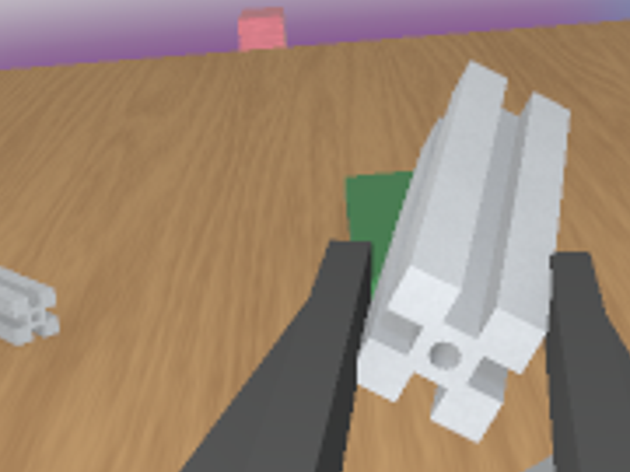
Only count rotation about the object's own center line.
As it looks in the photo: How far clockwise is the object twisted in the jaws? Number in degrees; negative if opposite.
+24
